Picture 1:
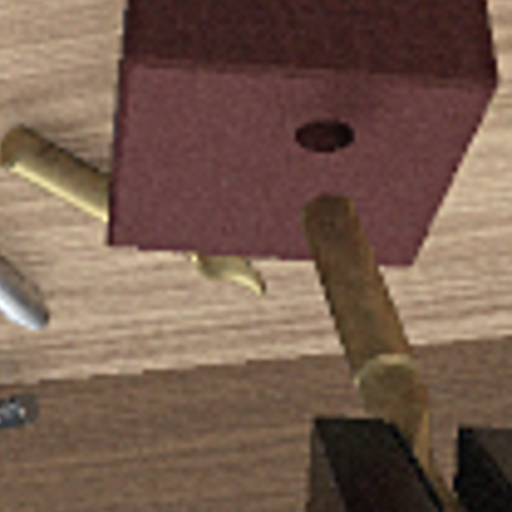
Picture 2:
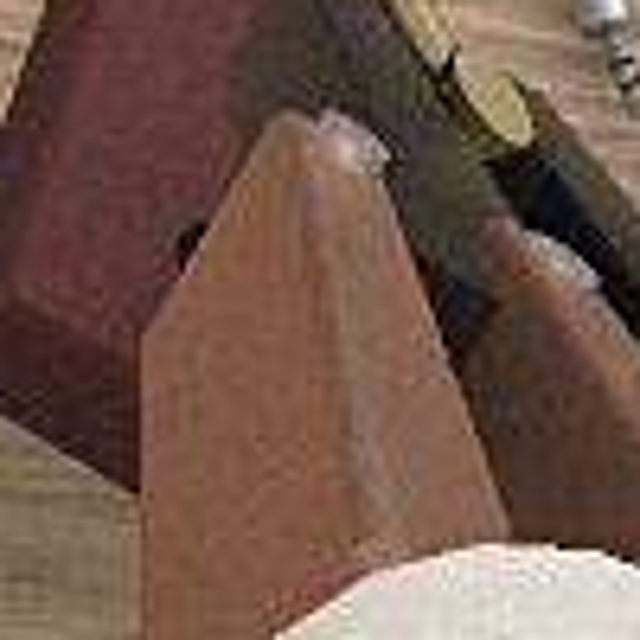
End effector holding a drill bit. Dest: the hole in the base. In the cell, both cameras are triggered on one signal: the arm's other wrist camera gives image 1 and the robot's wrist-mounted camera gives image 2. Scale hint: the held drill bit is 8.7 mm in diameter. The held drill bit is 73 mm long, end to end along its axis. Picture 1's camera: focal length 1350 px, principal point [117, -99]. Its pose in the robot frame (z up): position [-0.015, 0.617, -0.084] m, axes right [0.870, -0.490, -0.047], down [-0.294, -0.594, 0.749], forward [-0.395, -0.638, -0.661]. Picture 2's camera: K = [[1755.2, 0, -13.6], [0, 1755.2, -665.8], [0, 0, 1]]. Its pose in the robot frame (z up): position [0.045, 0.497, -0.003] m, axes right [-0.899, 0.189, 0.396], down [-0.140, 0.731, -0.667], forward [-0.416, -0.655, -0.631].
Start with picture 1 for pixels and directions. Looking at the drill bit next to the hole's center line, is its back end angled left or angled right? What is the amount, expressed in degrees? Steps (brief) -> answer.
Leading end at [326, 211]
30 mm back along its center line: [383, 365]
If it were straight, that would be at [338, 408]
The difference has a component of 47.0 px right
At about 7.49 px/mm, that's 47.0 / 7.49 = 6.3 mm
Its back end leans asin(6.3 / 30) = 12° that way, so its leading end points left
Answer: 12° right
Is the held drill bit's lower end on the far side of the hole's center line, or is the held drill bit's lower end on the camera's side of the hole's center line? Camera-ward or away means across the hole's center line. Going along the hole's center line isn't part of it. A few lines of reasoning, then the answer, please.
Picture 1: leading end at [326, 211], hole at [324, 136]
Picture 2: leading end at [257, 185], hole at [211, 263]
Let g be the gap along the axis, d the offset away from picture 1's camera, and s the offset to the right in picture 1
s ≈ -0.5 mm
In picture 1 it looks 11.3 mm out along the axis: 0.85 g + 0.52 d = 11.3
In picture 2 it looks -4.0 mm across the axis (down is positive): -0.73 d - 0.68 s = -4.0
Solving: g = 9.7 mm, d = 5.9 mm
Answer: Far side
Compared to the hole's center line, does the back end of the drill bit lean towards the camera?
Yes
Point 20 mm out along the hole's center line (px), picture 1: [332, 256]
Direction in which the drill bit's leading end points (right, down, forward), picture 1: [-0.12, -0.48, 0.87]
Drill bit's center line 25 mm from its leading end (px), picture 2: [320, 161]
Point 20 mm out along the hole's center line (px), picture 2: [298, 203]
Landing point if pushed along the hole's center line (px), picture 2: [217, 214]
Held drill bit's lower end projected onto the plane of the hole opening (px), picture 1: [322, 156]
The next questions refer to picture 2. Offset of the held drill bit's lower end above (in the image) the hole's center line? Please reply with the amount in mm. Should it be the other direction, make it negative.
3.9
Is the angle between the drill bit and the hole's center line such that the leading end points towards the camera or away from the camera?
Away
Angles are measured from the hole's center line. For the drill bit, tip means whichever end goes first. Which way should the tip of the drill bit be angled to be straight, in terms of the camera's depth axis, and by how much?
Toward the camera, 21°
